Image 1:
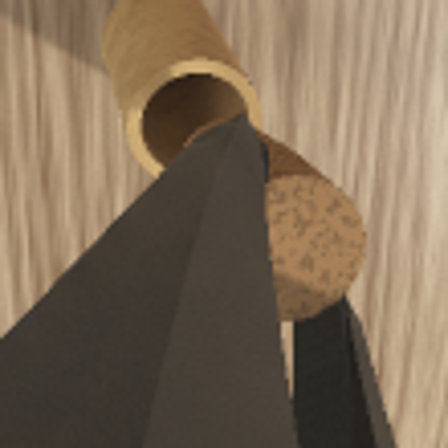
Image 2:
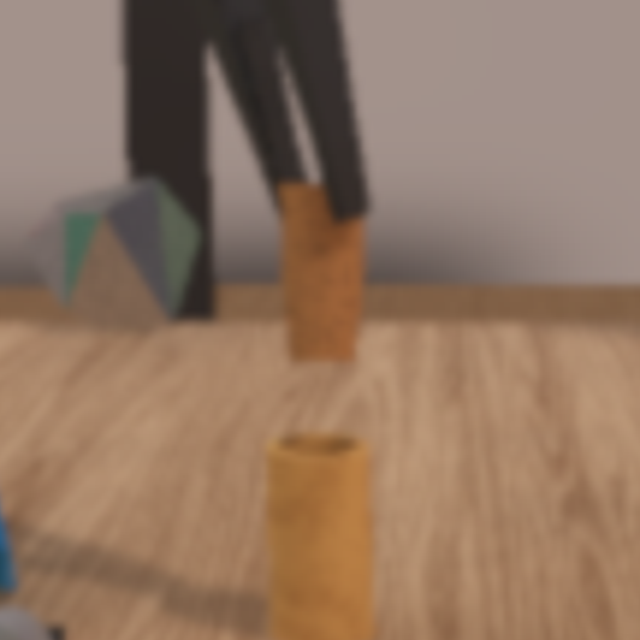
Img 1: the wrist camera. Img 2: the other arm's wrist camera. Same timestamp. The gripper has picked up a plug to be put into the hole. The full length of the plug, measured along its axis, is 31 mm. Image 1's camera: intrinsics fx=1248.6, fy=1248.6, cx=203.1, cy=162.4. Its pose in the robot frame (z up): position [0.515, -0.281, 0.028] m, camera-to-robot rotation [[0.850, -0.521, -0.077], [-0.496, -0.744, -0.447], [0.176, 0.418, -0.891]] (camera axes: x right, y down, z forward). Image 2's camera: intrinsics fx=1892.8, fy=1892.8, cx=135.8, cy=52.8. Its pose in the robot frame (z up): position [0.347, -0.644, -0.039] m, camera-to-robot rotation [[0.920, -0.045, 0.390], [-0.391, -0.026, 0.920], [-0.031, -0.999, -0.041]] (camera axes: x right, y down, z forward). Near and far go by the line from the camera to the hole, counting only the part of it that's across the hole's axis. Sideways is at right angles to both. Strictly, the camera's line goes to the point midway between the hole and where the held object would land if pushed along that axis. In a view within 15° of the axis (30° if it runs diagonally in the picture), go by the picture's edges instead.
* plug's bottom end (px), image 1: [225, 165]
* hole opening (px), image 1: [195, 124]
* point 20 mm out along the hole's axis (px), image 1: [223, 189]
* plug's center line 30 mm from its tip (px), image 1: [290, 246]
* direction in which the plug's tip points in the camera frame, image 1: [-0.20, -0.27, 0.94]
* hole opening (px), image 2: [317, 445]
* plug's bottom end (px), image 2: [322, 360]
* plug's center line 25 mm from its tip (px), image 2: [322, 218]
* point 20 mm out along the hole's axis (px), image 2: [314, 333]
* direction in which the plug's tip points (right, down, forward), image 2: [-0.02, 0.99, -0.11]
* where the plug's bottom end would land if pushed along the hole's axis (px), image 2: [324, 444]
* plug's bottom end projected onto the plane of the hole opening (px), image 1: [203, 118]
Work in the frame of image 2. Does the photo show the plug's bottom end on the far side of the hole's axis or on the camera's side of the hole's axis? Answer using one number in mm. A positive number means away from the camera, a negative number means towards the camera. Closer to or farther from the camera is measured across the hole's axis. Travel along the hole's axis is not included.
0.8
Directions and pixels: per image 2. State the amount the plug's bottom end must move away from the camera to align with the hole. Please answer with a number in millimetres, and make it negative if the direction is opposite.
-0.8
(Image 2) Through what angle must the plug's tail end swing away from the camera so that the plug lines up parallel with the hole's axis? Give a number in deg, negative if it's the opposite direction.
-9
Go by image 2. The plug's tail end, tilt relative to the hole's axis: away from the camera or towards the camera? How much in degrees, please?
away, 9°
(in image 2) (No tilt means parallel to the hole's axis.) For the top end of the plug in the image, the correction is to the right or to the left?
left
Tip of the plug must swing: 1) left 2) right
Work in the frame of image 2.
2
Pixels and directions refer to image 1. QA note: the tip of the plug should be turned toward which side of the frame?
Right
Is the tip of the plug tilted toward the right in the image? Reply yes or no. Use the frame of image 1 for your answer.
no
